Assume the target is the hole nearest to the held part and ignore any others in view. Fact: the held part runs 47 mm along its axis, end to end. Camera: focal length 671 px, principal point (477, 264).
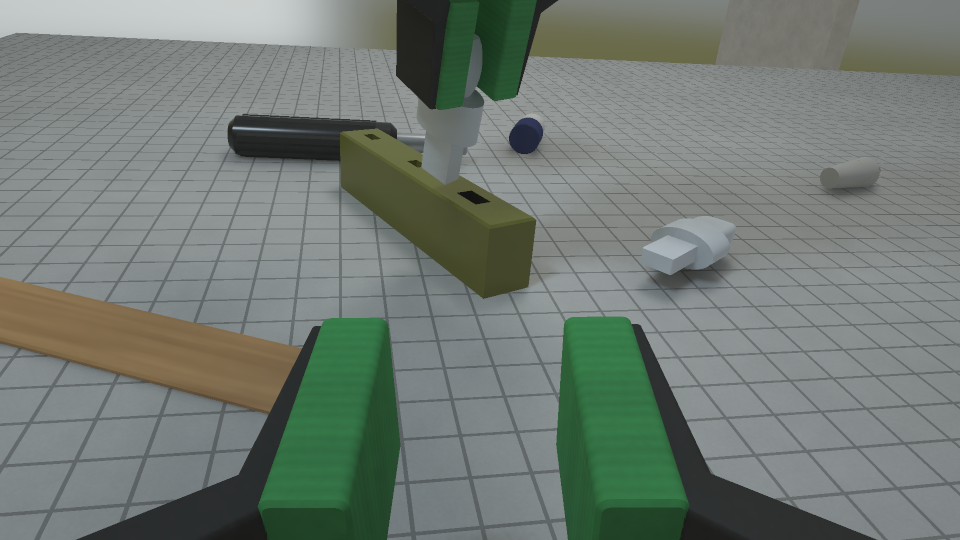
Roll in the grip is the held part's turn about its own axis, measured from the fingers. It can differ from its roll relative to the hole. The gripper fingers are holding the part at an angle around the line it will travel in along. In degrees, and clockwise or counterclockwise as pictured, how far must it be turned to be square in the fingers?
12 degrees, clockwise
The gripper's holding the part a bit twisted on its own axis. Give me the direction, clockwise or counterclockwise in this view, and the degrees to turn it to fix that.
Clockwise, 12°
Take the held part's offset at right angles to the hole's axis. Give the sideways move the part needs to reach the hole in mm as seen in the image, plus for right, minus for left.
+11.4 mm
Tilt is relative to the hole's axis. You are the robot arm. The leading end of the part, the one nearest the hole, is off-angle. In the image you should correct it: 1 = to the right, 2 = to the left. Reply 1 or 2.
1
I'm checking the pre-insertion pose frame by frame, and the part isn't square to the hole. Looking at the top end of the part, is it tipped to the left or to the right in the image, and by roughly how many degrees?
To the right, about 5°
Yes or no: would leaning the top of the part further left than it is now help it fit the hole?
yes
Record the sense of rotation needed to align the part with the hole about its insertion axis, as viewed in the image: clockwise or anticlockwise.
clockwise
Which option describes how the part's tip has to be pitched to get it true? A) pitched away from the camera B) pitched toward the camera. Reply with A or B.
B
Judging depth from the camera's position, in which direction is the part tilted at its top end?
Toward the camera's position
